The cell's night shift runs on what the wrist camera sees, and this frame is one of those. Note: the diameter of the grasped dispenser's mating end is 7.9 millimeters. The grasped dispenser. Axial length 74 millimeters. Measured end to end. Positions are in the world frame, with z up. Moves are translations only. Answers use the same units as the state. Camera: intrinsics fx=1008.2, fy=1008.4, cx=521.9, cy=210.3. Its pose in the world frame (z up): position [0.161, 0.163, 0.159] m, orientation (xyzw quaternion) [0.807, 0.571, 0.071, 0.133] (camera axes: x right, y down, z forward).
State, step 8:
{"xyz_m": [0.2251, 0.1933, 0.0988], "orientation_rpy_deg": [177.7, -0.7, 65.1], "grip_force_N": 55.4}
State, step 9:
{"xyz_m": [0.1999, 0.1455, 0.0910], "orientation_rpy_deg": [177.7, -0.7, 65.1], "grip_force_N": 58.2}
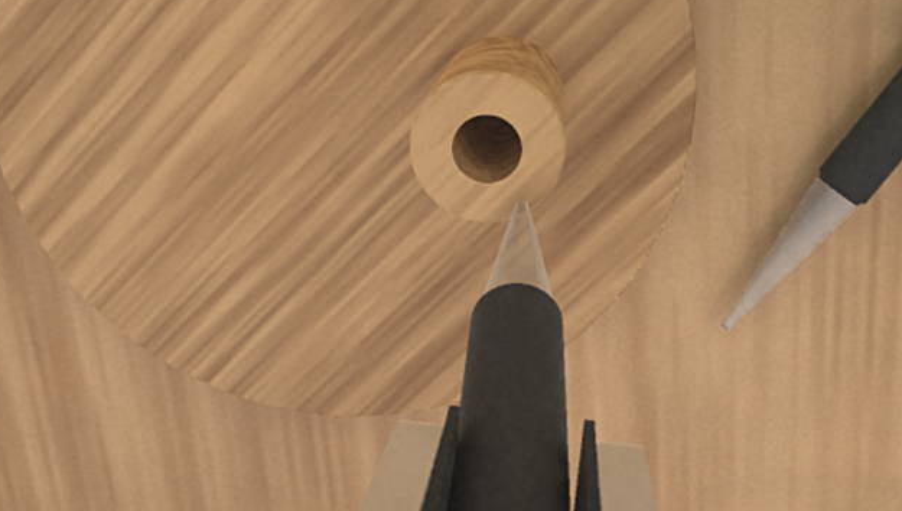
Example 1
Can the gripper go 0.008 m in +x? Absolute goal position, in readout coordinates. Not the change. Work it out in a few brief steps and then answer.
Now at [0.1999, 0.1455, 0.0910]
Move by [0.0080, 0.0000, 0.0000]
x: 0.1999 + 0.0080 = 0.2079
y: 0.1455 + 0.0000 = 0.1455
z: 0.0910 + 0.0000 = 0.0910
So: [0.2079, 0.1455, 0.0910]
